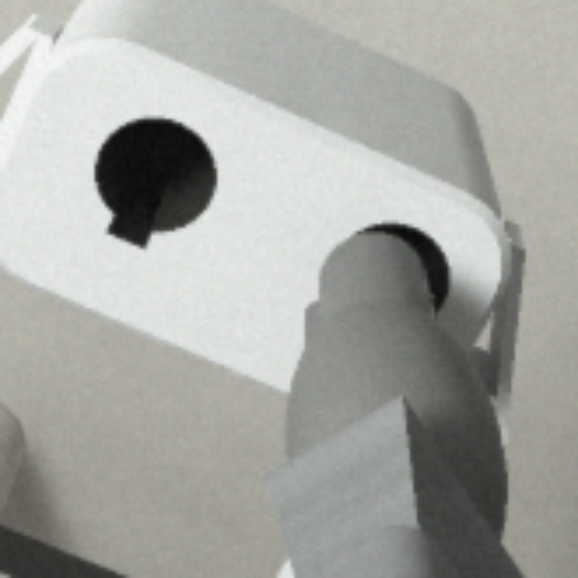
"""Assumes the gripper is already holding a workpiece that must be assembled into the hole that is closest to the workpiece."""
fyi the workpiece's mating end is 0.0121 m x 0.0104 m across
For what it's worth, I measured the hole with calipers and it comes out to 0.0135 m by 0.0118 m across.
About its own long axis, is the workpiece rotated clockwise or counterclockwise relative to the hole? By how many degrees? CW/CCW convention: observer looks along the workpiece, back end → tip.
clockwise, 33 degrees
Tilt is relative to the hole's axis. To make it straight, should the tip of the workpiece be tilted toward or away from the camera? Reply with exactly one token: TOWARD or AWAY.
TOWARD
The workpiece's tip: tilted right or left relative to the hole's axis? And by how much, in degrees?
left, 2 degrees
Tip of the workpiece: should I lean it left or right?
Right.
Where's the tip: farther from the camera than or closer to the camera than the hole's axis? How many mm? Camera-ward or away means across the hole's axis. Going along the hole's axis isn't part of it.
closer, 1.0 mm
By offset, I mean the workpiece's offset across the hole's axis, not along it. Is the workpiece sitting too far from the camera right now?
No
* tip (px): [372, 281]
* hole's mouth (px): [390, 278]
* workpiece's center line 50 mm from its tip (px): [408, 554]
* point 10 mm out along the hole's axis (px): [393, 323]
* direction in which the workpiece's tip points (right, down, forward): [0.00, -0.27, 0.96]
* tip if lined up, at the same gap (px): [391, 290]
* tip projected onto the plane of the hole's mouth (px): [372, 270]
